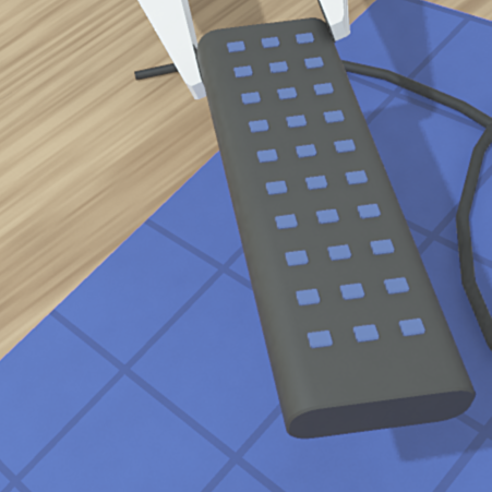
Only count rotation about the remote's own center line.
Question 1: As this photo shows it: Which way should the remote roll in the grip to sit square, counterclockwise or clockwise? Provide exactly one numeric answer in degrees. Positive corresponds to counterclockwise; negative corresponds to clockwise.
21
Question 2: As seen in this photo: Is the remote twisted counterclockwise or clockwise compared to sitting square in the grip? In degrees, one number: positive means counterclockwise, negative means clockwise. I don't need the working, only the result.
-21
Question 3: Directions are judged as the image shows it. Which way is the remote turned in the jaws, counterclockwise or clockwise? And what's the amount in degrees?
Clockwise, 21°
